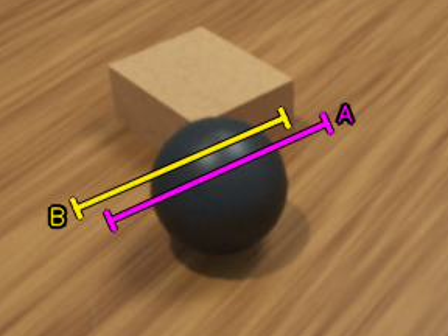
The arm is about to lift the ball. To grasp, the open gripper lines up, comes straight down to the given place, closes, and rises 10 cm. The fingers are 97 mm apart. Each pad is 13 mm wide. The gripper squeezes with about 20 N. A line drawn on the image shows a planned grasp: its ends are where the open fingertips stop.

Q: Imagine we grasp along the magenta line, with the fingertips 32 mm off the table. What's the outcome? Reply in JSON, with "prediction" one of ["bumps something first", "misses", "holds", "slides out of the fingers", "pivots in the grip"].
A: {"prediction": "holds"}
